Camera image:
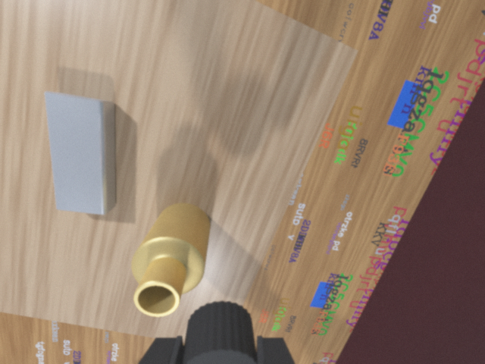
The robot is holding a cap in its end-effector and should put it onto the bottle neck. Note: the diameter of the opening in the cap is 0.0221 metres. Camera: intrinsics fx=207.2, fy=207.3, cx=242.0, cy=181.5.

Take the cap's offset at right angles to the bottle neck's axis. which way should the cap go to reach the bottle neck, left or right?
left

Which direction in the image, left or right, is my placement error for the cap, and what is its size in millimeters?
Right, 28.8 mm

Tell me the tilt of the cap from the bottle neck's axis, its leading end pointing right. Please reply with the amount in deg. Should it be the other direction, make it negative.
-1.3

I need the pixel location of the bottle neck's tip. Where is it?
[156, 300]

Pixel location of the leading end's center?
[220, 324]

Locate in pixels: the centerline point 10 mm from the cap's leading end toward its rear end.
[219, 350]

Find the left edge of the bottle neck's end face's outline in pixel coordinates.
[134, 297]

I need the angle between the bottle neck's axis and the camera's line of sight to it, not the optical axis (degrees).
48.7 degrees

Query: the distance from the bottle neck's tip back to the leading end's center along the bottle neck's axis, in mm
9.2 mm

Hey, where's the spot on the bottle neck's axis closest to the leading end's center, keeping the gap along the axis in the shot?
[149, 319]

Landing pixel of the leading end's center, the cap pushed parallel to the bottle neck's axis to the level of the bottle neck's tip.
[220, 305]

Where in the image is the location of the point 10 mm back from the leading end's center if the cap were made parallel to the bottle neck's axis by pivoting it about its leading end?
[219, 349]
